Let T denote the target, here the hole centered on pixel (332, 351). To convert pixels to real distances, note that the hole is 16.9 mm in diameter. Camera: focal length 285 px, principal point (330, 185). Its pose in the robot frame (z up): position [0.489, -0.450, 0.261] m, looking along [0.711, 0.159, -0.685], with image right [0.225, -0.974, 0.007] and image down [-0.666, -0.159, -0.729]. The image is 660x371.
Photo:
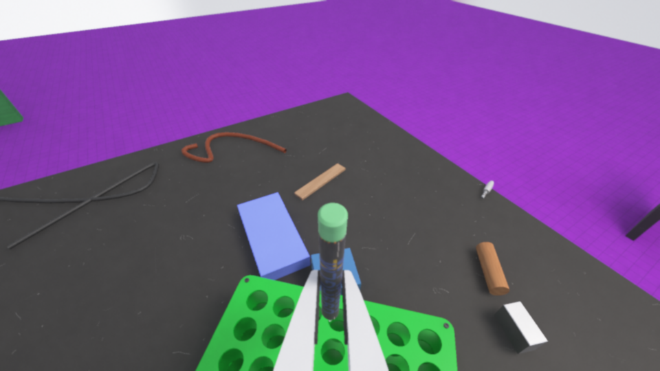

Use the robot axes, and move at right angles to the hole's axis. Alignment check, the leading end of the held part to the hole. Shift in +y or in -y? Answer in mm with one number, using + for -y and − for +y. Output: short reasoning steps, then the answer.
Move right ≈ 2.6 mm, along [0.19, -0.98, 0.00]
Move away from the camera ≈ -11.5 mm, along [0.98, 0.19, 0.00]
y: 2.6 × -0.98 + -11.5 × 0.19 = -4.7 mm
=> 4.7
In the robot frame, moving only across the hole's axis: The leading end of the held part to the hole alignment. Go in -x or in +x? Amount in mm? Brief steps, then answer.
Move right ≈ 2.6 mm, along [0.19, -0.98, 0.00]
Move away from the camera ≈ -11.5 mm, along [0.98, 0.19, 0.00]
x: 2.6 × 0.19 + -11.5 × 0.98 = -10.8 mm
=> -x, 10.8 mm
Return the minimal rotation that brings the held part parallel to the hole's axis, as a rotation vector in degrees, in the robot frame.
[-1, 4, 0]
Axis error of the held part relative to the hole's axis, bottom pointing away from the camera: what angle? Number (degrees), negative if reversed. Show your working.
Bottom at (330, 320)
50 mm back along its center line: (330, 290)
If it were straight, that would be at (330, 283)
The difference has a component of 6.5 px towards the camera
At about 1.74 px/mm, that's 6.5 / 1.74 = 3.7 mm
Its back end leans asin(3.7 / 50) = 4° that way, so its bottom points away from the camera
=> 4
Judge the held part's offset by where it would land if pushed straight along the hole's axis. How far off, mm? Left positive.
2.6 mm
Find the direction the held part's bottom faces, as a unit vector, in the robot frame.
[0.07, 0.02, -1.00]
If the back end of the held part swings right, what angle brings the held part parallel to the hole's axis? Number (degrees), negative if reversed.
0
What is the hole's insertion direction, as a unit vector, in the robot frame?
[0.00, 0.00, -1.00]
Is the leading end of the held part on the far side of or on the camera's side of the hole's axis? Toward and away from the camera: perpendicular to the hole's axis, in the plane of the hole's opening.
Far side
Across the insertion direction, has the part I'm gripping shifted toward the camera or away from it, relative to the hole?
It has shifted away from the camera.
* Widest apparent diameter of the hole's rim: 27 px
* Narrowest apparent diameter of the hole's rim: 24 px
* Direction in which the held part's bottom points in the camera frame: [-0.01, 0.68, 0.74]
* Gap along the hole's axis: 22.8 mm
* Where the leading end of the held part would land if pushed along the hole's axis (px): (329, 333)
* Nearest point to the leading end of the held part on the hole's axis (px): (333, 339)
